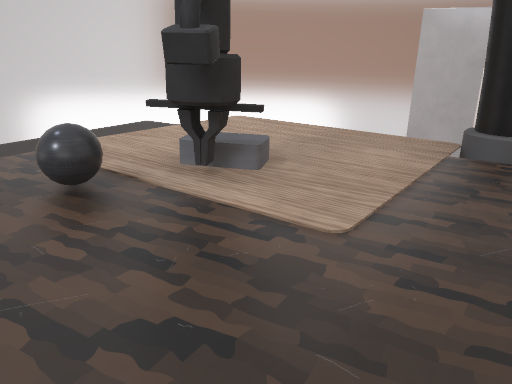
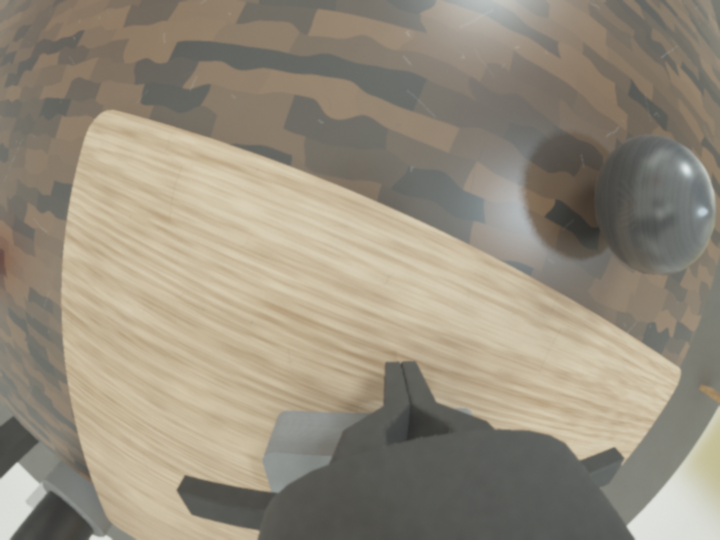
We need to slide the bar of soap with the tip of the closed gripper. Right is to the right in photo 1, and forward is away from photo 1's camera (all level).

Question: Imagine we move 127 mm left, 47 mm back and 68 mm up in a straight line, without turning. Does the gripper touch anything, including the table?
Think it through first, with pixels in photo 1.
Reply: Path of the gripper's tip: [204, 162] to [32, 88]
Height above the table: 8 mm to 76 mm
Nothing is in the way.
Answer: No.
